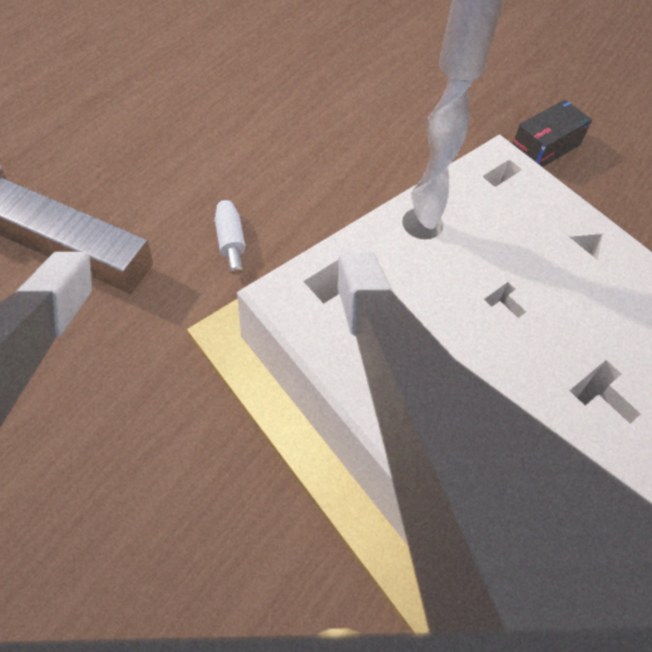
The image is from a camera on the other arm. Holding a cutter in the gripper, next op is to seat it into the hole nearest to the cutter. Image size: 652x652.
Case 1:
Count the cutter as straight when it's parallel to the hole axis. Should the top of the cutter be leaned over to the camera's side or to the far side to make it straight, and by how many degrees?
To the camera's side, 2 degrees.

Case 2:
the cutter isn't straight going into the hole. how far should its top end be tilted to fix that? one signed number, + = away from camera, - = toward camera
-2°
